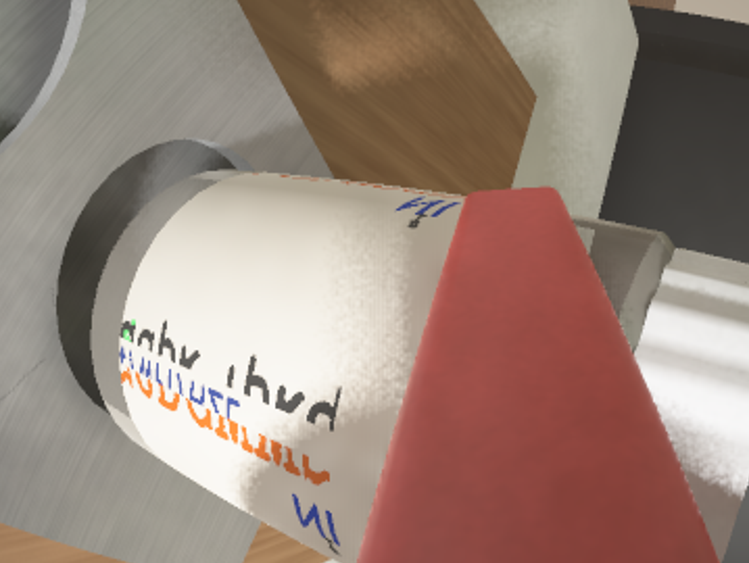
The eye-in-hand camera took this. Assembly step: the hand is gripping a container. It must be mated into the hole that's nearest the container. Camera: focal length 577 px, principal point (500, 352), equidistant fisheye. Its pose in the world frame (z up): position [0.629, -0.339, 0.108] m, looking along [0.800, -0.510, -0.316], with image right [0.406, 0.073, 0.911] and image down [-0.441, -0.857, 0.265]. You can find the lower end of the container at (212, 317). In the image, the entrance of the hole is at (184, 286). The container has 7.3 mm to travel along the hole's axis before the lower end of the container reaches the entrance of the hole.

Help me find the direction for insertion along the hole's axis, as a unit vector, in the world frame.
[0.00, 0.00, -1.00]

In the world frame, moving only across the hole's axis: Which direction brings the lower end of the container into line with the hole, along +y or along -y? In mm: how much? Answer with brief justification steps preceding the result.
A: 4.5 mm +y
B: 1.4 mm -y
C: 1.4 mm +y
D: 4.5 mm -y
Move toward the bottom of the picture ≈ -3.5 mm, along [-0.61, -0.79, 0.00]
Move to the far side ≈ -2.8 mm, along [0.79, -0.61, 0.00]
y: -3.5 × -0.79 + -2.8 × -0.61 = 4.5 mm
So: A

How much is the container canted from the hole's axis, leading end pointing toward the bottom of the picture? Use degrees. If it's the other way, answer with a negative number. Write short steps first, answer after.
Leading end at (212, 317)
50 mm back along its center line: (449, 395)
If it were straight, that would be at (452, 402)
The difference has a component of 5.6 px toward the top of the picture
At about 7.27 px/mm, that's 5.6 / 7.27 = 0.8 mm
Its tail end leans asin(0.8 / 50) = 1° that way, so its leading end points toward the bottom of the picture
So: 1

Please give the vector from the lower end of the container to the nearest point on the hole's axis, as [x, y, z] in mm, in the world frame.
[0.0, 4.5, 0.0]

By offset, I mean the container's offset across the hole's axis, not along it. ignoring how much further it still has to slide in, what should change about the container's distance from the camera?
make it closer

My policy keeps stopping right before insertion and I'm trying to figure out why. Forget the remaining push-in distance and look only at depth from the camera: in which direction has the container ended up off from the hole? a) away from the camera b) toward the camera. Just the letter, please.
a

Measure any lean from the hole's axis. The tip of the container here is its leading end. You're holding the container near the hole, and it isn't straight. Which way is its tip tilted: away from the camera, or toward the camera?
away

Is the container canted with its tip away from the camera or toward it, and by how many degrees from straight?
Tip away from the camera, 2°
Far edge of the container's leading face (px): (292, 343)
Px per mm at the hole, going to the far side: 4.0
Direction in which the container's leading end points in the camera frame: [-0.91, -0.24, 0.35]
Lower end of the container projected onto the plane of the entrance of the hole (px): (188, 308)
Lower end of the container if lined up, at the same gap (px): (208, 295)
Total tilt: 2°
